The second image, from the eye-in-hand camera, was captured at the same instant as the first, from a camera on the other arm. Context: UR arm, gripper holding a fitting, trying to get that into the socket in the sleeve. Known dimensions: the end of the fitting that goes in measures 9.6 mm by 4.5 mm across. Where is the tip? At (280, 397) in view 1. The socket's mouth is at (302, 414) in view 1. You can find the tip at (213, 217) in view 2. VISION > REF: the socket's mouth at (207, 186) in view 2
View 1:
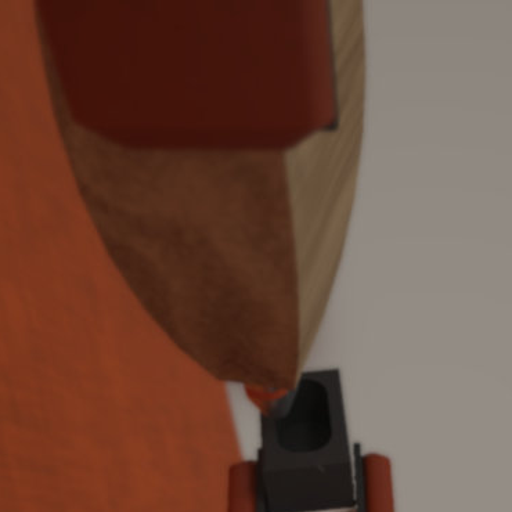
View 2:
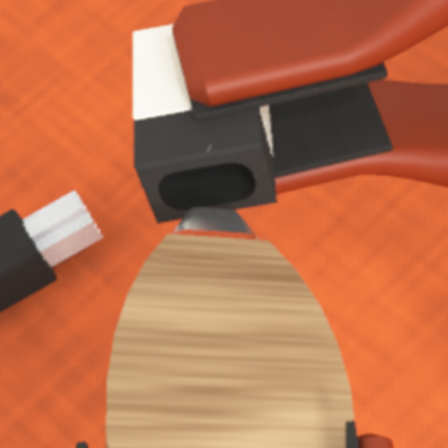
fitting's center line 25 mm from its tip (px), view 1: (244, 178)
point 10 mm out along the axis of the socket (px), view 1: (292, 342)
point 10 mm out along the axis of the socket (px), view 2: (210, 252)
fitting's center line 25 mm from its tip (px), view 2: (221, 395)
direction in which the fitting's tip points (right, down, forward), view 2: [-0.10, -0.85, 0.52]
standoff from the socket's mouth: 0.0029 m
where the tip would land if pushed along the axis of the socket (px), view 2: (212, 199)
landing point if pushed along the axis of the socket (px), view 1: (283, 417)
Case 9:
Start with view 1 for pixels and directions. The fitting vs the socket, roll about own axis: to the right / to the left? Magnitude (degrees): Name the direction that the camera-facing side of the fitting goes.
left, 19°
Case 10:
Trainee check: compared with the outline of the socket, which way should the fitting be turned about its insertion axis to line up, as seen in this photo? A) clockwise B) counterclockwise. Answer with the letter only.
B
